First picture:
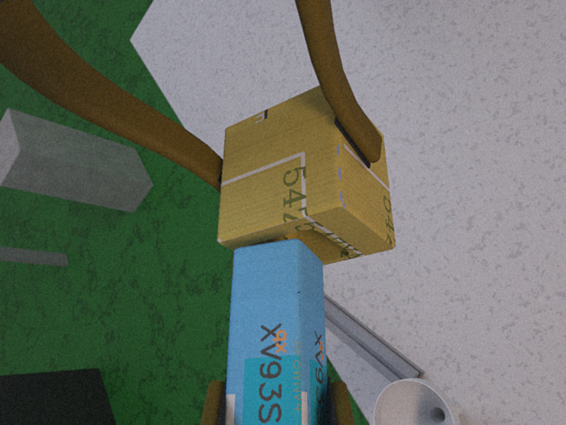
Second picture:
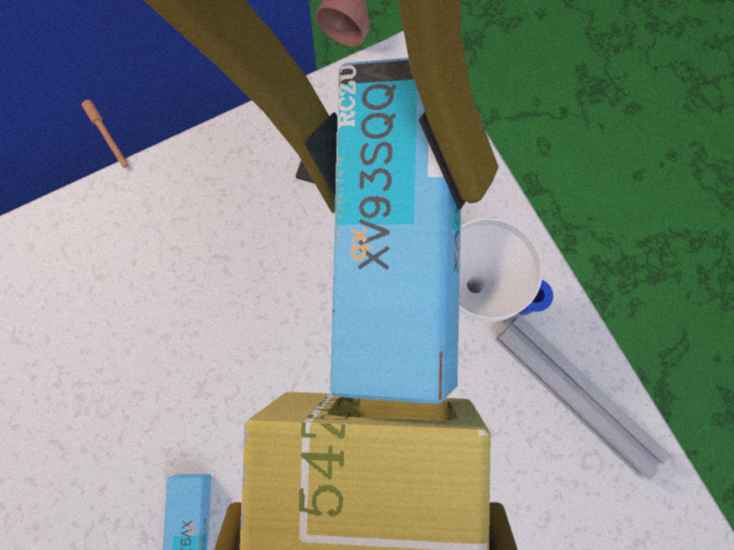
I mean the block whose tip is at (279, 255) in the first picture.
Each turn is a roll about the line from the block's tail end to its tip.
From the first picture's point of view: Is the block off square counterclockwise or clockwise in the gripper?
counterclockwise
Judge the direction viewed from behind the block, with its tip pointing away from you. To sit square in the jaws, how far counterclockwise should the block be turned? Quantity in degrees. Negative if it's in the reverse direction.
-23.8
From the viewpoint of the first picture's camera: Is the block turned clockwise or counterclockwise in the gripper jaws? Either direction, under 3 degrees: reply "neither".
counterclockwise
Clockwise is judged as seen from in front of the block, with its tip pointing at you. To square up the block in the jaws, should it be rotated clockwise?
no
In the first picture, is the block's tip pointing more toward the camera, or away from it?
away
